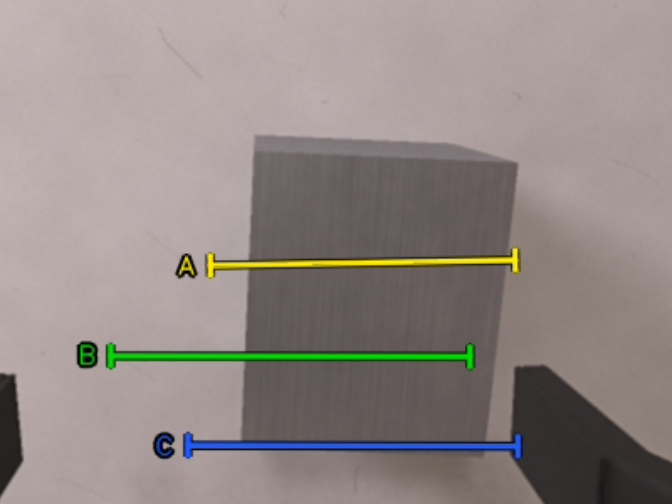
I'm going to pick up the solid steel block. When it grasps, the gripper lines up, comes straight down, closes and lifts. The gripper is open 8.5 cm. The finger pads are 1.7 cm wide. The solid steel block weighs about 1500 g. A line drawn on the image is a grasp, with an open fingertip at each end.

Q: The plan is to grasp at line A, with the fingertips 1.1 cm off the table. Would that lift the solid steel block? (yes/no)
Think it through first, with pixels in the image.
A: Open fingertips: (210, 265) and (515, 260)
Way in: clear.
The fingers overlap it by 4.0 cm from their tips.
Width at the pads: 5.6 cm
Once gripped, the pads press on it head-on.
Weight: about 1500 g
Center of mass: (357, 279), 0.1 cm horizontally from the middle of where it's gripped
The pads can hold that.
Answer: yes
